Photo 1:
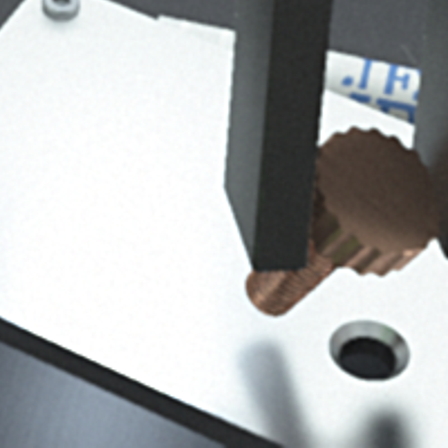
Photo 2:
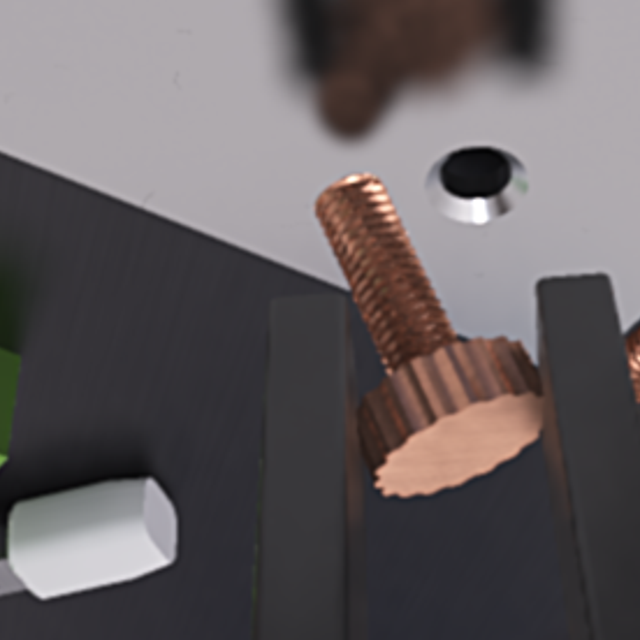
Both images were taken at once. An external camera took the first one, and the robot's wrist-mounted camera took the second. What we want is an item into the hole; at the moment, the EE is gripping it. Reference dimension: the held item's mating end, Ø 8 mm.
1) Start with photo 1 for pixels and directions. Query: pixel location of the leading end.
(268, 293)
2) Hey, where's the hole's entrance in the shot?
(369, 350)
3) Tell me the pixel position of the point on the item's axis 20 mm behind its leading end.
(339, 227)
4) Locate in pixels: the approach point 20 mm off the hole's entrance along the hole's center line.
(388, 251)
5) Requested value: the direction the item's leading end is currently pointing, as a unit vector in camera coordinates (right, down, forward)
[-0.38, 0.53, 0.76]
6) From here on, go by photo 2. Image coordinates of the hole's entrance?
(476, 184)
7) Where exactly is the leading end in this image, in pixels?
(347, 195)
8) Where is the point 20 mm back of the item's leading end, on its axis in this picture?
(422, 354)
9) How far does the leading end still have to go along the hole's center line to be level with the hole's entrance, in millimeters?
6.4 mm
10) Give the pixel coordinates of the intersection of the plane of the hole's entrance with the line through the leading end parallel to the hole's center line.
(346, 153)
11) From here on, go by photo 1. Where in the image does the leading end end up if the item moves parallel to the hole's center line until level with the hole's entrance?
(262, 323)
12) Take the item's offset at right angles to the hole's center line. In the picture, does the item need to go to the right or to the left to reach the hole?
It needs to go to the right.
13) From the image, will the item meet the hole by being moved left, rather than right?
No
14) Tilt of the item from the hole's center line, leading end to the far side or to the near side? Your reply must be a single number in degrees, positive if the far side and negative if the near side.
+8
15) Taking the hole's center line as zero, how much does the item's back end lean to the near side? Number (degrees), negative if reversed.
+8
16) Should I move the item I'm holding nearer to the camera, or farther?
I should move it nearer.
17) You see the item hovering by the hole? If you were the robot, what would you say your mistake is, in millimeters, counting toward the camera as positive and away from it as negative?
-1.0 mm
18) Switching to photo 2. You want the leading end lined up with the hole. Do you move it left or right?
Right
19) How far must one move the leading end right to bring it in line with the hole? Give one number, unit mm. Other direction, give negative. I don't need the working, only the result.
+13.9
